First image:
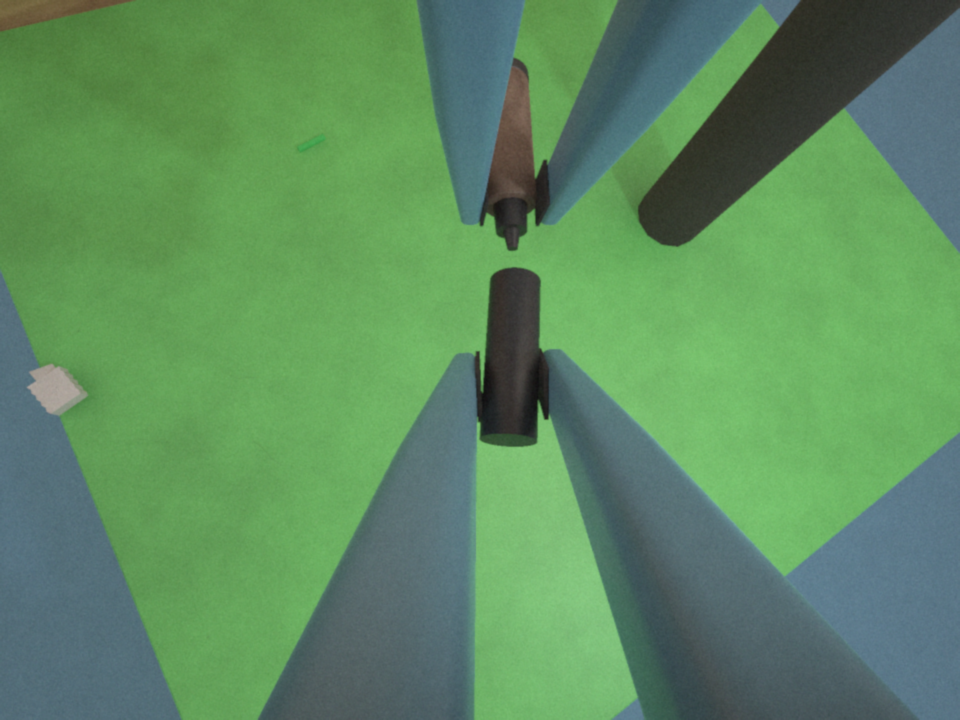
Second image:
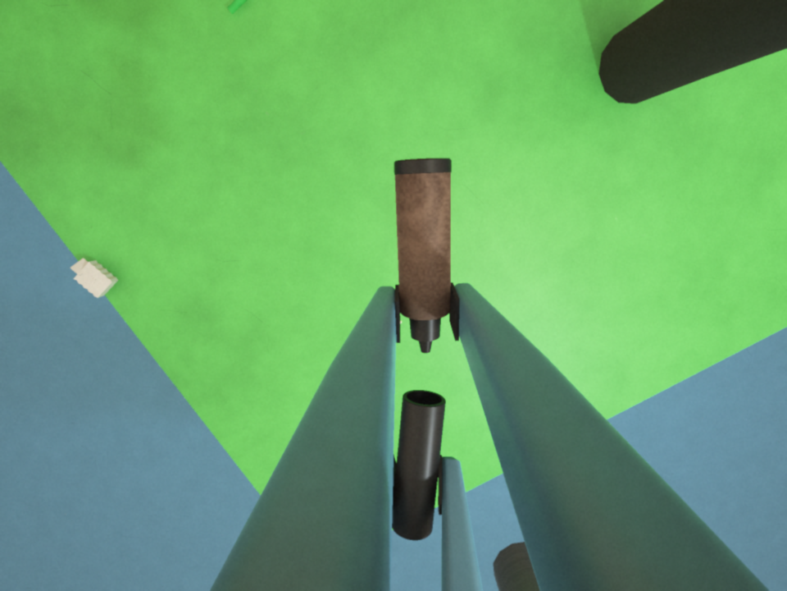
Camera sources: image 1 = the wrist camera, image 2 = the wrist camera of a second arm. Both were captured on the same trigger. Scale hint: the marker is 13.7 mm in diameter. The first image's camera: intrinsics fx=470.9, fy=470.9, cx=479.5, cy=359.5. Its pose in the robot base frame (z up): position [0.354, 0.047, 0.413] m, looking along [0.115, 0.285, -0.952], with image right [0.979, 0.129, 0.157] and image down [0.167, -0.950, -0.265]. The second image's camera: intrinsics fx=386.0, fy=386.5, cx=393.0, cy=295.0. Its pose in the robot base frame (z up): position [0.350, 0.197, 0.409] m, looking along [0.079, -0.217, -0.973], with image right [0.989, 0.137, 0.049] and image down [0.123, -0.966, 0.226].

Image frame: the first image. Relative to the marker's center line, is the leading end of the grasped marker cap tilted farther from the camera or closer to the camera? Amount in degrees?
farther, 10.9°

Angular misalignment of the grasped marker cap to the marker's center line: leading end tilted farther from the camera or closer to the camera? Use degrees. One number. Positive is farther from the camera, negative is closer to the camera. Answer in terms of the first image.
10.9

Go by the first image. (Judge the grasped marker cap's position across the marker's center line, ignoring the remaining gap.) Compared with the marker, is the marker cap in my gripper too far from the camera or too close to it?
It's too close to the camera.

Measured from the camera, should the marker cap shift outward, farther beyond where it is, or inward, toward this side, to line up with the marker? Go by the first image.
Outward

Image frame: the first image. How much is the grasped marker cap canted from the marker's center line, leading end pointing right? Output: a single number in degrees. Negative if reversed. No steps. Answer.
5.0

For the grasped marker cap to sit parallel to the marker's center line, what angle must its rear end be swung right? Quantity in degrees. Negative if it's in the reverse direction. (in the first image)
5.0
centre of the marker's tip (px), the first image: (512, 248)
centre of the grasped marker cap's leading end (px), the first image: (515, 280)
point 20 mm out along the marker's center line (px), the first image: (515, 298)
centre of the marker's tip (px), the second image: (425, 351)
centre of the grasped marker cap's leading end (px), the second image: (424, 397)
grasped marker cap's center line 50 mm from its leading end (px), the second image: (413, 508)
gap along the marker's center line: 17 mm
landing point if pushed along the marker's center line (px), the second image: (423, 361)
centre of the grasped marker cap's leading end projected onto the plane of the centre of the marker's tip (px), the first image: (512, 237)

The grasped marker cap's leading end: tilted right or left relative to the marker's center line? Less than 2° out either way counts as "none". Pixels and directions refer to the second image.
right

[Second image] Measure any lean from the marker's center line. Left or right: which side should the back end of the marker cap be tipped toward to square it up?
Right
